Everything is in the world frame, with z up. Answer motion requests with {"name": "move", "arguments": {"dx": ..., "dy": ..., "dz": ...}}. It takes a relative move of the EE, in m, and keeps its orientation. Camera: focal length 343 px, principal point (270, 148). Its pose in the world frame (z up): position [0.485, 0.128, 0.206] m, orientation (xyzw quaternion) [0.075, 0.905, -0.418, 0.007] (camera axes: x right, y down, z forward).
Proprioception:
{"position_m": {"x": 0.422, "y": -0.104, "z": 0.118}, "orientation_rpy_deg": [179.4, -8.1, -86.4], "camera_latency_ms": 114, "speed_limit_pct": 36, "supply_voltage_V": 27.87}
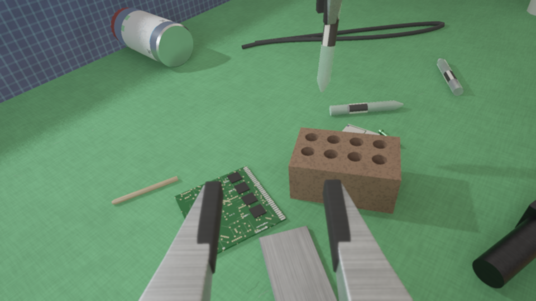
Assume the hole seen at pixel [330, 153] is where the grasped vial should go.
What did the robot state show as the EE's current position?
{"x": 0.422, "y": -0.104, "z": 0.118}
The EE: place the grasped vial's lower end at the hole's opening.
{"name": "move", "arguments": {"dx": 0.003, "dy": 0.042, "dz": -0.028}}
